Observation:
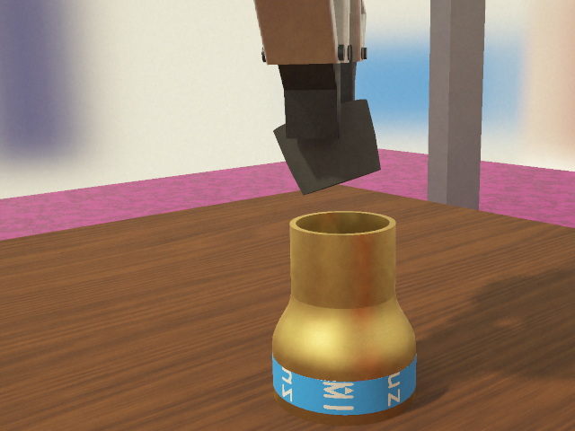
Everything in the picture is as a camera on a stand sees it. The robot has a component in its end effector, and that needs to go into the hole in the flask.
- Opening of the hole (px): (342, 222)
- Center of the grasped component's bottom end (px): (341, 182)
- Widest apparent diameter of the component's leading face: 82 px
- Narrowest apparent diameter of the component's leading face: 2 px
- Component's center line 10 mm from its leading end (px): (332, 155)
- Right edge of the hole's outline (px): (389, 221)
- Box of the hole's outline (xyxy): [295, 212, 389, 233]
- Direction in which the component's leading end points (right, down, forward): [0.31, 0.95, 0.00]
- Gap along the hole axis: 14 mm
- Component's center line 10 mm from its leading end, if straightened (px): (341, 154)
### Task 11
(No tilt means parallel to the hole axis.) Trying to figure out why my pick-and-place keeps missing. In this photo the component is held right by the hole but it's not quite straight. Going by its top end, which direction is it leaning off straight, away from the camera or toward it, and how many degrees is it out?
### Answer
Away from the camera, 11°
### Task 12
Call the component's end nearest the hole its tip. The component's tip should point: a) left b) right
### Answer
a
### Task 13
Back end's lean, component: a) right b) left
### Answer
b
